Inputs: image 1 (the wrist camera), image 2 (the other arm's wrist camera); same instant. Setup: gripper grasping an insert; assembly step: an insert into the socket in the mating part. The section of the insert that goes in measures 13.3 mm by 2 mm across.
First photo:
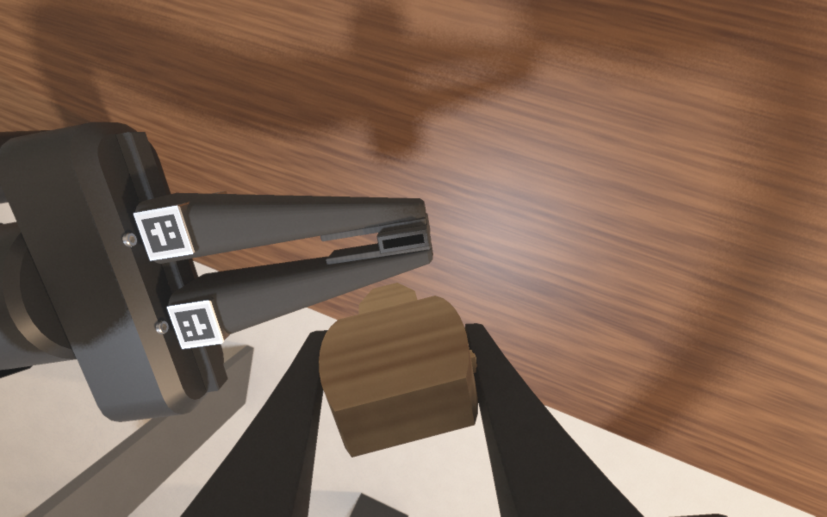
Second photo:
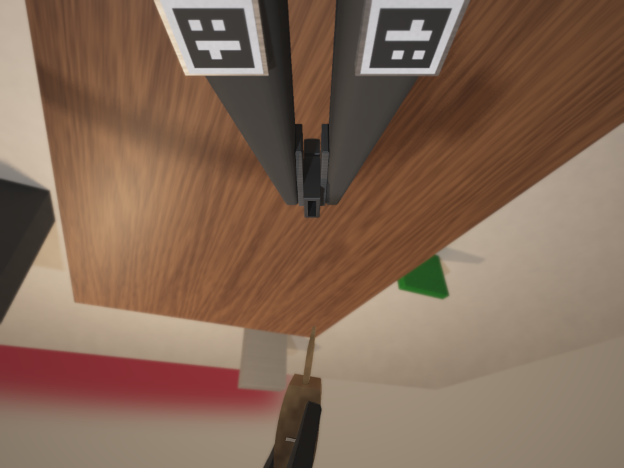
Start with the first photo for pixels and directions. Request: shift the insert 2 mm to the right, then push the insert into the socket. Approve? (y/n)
No. Swing the insert's tail end 12° to the left and 4° toward the viewer, pivoting on its leading end. Then make that move, and guide it straight in.

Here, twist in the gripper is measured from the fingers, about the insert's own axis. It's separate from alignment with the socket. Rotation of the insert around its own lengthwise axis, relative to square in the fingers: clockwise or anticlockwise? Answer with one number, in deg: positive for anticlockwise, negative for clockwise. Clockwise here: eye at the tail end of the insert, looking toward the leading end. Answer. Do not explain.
10
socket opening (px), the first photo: (403, 241)
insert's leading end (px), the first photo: (385, 287)
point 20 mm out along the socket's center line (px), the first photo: (399, 258)
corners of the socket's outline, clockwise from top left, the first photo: (382, 240), (423, 233), (424, 242), (383, 249)
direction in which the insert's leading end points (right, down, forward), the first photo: [-0.14, -0.40, 0.91]
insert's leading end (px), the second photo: (314, 326)
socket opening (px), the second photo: (312, 208)
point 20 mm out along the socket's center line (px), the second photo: (312, 256)
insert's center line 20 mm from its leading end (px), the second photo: (305, 387)
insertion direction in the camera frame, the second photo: [0.00, -0.93, 0.37]
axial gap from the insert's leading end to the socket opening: 46 mm
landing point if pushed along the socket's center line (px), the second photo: (313, 207)
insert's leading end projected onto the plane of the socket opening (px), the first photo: (399, 240)

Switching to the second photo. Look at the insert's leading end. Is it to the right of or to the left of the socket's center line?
right

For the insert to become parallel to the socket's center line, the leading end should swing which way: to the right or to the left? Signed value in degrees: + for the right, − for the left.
-9

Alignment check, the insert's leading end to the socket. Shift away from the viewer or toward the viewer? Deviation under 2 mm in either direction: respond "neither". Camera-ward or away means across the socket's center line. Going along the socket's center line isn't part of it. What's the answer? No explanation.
neither

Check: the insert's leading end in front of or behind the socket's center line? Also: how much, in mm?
1 mm in front
